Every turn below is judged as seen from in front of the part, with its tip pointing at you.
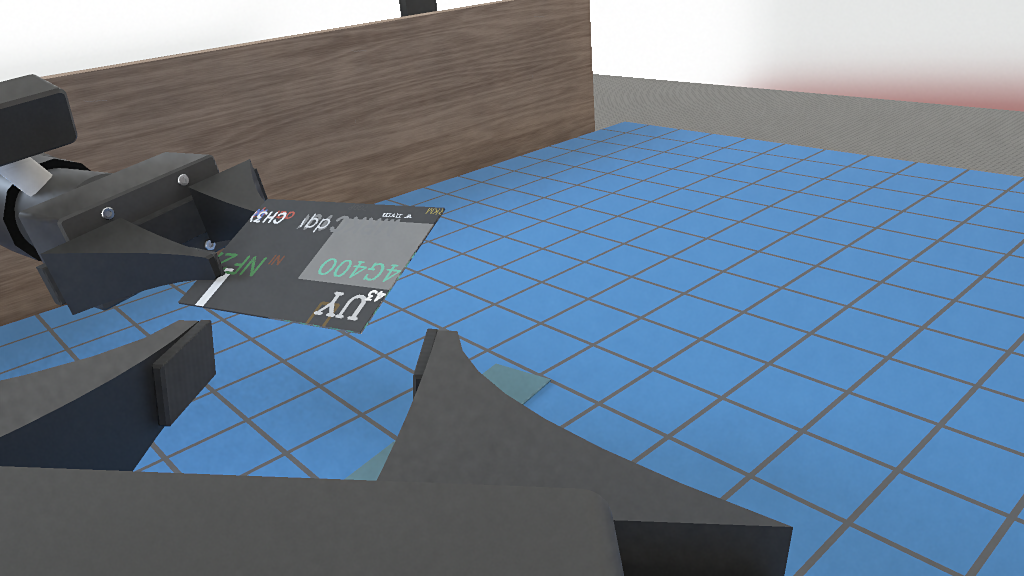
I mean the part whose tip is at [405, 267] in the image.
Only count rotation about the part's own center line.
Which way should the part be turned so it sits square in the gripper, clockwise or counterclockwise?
Clockwise
